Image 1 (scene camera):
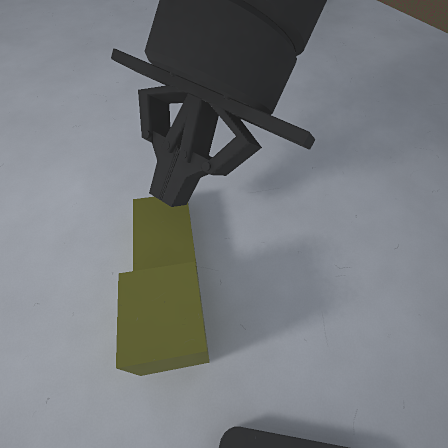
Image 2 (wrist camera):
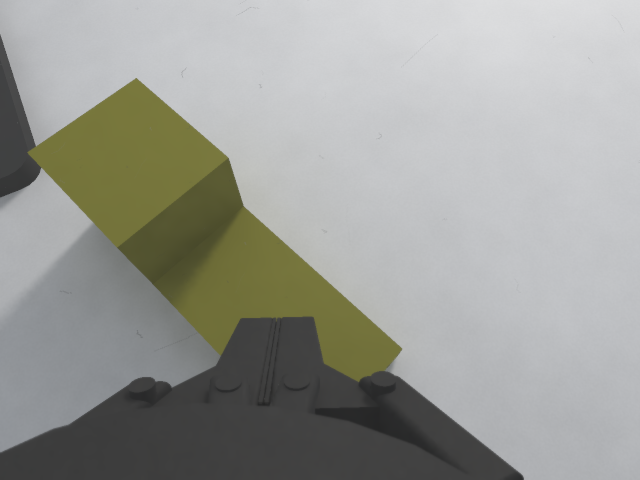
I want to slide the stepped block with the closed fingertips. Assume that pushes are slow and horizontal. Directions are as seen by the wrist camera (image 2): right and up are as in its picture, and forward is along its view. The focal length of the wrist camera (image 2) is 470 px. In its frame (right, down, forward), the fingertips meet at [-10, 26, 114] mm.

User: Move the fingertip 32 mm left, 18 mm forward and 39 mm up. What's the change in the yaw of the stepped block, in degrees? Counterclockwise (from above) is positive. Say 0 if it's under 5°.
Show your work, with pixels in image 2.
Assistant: The push goes from [278, 348] to [170, 194].
In image 2, it goes mostly up.
The center of mass is at [196, 239]. Projected to the push's height, it's at [178, 208].
The push's line passes through the center of mass.
Pushing up, through the center of mass, slides it with almost no turn.
Answer: 0

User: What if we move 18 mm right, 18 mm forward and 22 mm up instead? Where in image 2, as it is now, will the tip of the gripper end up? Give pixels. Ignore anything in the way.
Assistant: [347, 255]

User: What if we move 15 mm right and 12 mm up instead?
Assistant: [340, 300]

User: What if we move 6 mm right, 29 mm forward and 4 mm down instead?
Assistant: [306, 339]

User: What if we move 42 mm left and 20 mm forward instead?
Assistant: [138, 332]
